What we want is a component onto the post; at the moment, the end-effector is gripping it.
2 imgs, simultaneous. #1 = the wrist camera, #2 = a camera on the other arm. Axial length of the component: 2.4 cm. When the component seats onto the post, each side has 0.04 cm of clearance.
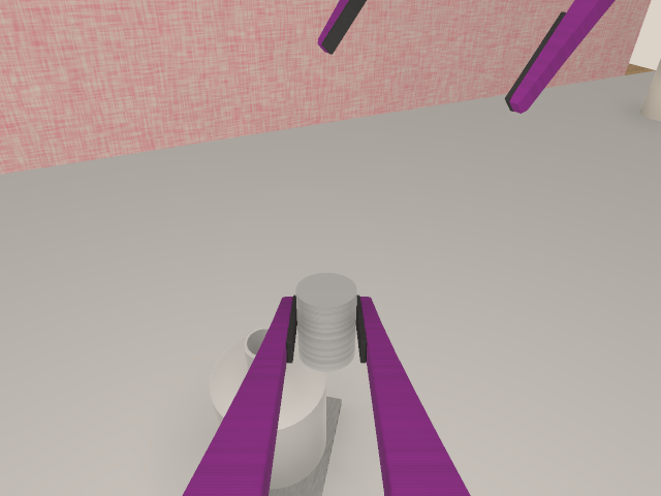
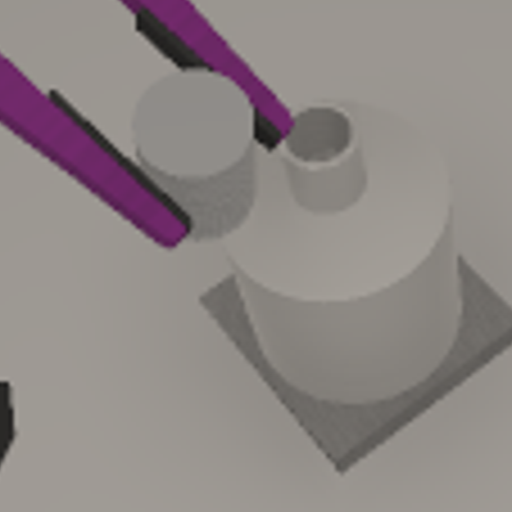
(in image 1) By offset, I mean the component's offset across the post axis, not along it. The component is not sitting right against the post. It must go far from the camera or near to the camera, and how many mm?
Far from the camera, by 8 mm.
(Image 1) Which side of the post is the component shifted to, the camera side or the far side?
The camera side, 8 mm.
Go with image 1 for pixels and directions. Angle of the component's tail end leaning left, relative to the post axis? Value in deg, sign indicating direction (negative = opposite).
-1
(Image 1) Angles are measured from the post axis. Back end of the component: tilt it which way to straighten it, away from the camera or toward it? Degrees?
Toward the camera, 11°
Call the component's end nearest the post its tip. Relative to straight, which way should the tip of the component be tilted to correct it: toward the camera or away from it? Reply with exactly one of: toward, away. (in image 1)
away
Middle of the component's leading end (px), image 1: [326, 352]
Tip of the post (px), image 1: [263, 342]
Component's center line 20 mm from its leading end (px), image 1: [326, 300]
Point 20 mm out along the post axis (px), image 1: [258, 301]
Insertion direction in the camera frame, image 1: [-0.01, 0.75, 0.66]
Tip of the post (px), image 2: [317, 134]
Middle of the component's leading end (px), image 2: [200, 190]
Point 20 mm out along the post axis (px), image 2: [301, 63]
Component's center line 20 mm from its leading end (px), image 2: [194, 135]
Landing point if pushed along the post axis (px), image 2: [203, 200]
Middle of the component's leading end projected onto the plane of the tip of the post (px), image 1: [326, 357]
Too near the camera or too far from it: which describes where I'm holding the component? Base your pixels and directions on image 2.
Too near the camera.
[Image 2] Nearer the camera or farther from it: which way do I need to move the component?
Farther from it.
